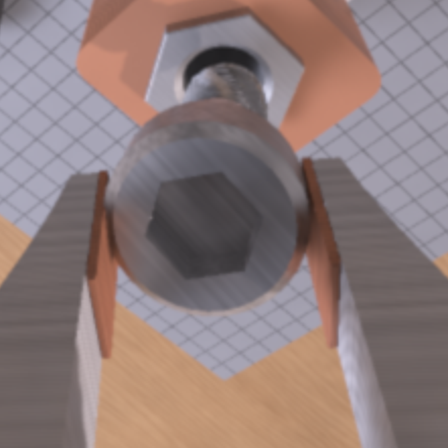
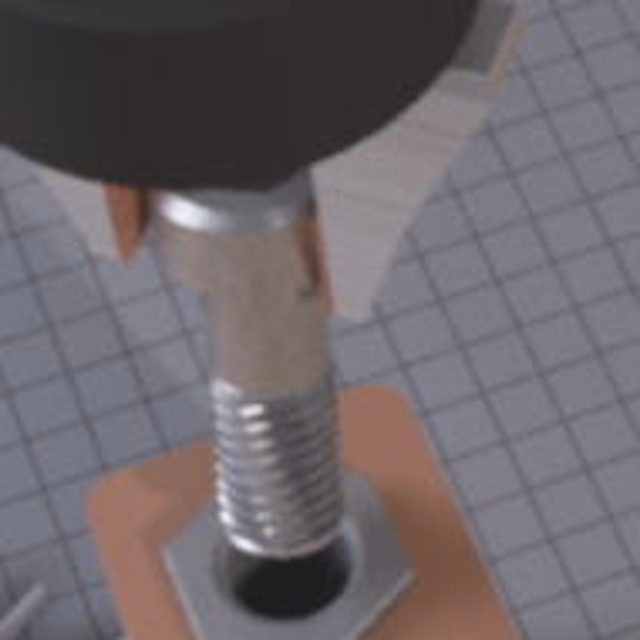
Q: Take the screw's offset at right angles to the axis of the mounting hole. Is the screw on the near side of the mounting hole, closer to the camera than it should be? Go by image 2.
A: No
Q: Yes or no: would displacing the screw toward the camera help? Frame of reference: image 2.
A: Yes
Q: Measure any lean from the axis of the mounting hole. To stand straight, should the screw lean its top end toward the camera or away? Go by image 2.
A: toward
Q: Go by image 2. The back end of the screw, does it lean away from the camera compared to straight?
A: Yes
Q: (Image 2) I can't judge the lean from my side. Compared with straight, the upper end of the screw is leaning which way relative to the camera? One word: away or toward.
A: away
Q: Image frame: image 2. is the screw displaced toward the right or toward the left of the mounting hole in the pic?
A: toward the right
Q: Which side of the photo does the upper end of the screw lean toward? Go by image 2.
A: The right.
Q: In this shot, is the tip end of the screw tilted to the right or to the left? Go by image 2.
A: It's tilted to the left.
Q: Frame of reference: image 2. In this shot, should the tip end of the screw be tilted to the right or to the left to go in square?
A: It should be tilted to the right.
